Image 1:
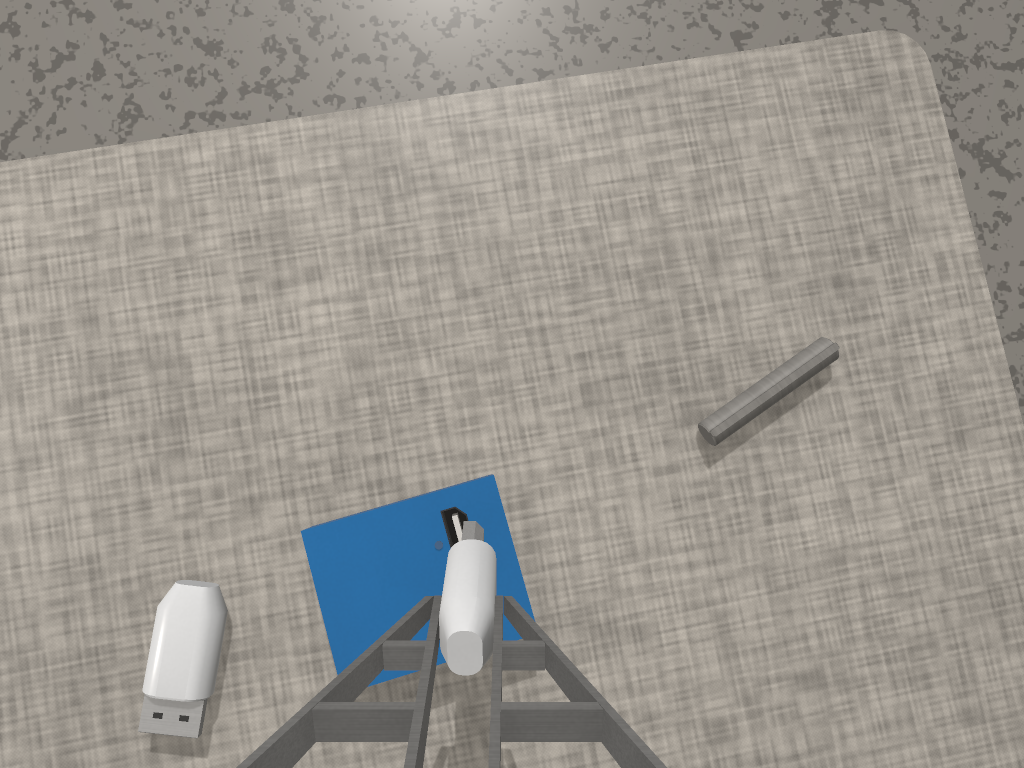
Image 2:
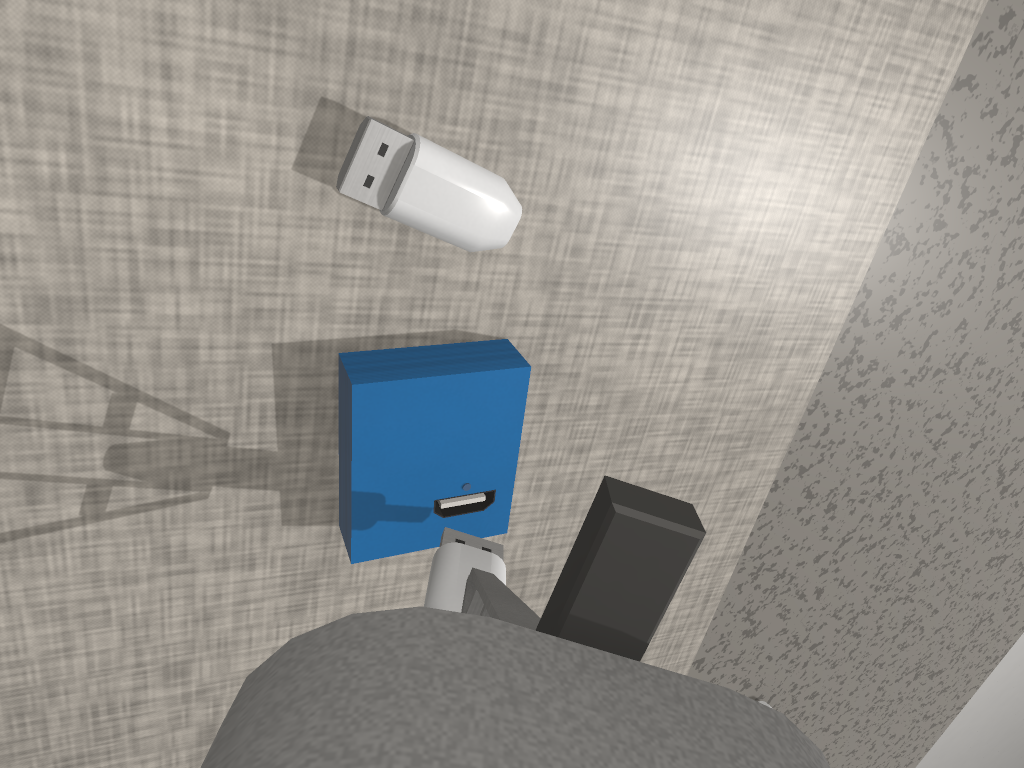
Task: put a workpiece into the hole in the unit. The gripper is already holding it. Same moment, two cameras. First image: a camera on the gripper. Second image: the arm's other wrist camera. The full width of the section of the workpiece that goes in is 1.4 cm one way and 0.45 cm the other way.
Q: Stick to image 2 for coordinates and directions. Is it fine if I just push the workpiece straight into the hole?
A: No. Swing the workpiece's rear end 17° to the right and 20° further from the camera, pivoting on its tip. Turn it 15° anticlockwise, as seen from its rear end. Move the workpiece 3 mm to the right and 2 mm nearer to the camera. Then slide it straight in.
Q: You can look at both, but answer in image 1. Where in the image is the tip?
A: (474, 547)
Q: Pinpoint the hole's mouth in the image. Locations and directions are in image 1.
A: (460, 538)
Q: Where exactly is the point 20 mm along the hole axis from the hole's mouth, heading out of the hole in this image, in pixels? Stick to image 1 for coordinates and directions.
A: (459, 548)
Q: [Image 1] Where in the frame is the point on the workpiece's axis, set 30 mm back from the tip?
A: (466, 634)
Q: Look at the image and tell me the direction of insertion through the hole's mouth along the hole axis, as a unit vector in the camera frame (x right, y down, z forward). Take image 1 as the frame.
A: [-0.06, 0.11, 0.99]
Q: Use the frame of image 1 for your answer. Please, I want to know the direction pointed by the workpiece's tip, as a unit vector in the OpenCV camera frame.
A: [0.00, -0.34, 0.94]
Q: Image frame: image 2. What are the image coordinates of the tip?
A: (471, 543)
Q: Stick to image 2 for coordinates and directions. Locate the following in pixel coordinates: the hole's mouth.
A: (464, 504)
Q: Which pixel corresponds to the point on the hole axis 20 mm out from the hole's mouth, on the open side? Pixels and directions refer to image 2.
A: (496, 562)
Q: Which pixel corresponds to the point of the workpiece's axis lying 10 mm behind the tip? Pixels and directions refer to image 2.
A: (468, 568)
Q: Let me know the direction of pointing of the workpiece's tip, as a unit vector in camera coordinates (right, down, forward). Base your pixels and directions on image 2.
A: [0.00, -0.34, 0.94]
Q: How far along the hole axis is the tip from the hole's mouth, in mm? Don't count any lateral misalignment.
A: 10 mm
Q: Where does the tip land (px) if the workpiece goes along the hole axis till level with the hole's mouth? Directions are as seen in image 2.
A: (456, 515)
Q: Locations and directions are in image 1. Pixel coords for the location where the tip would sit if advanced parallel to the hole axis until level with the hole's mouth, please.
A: (474, 542)
